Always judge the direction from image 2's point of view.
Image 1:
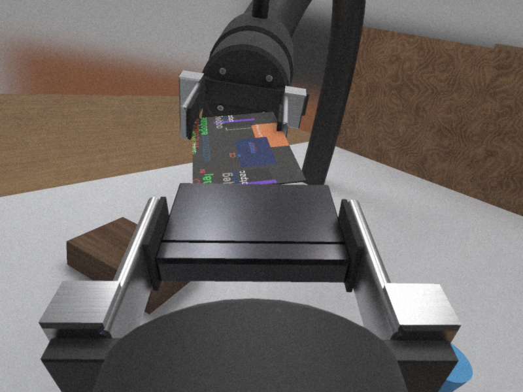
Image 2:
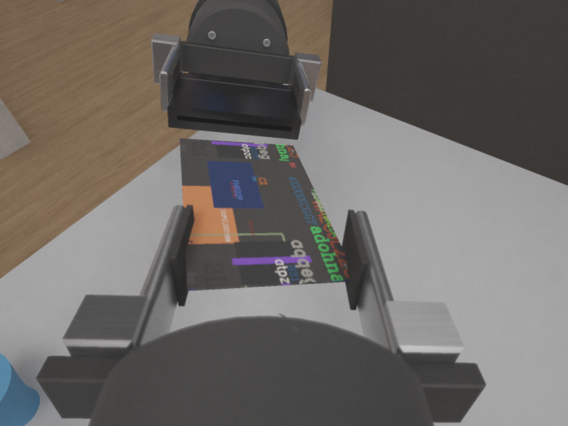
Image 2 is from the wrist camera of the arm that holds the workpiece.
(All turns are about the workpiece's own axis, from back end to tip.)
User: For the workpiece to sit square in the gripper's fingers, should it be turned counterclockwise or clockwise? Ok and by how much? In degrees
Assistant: Counterclockwise, 9.0°
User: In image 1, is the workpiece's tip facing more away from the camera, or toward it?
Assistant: Toward
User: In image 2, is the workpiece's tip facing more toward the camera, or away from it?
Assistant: Away
